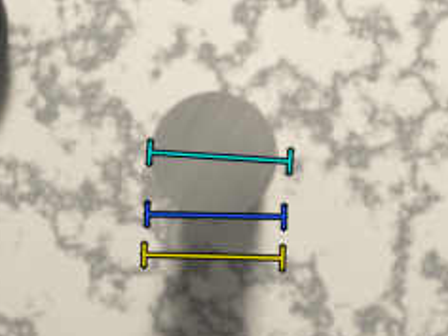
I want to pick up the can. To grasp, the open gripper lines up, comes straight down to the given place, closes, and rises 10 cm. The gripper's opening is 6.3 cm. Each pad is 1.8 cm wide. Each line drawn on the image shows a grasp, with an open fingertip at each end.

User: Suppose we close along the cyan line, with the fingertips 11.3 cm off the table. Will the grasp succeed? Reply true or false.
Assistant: true
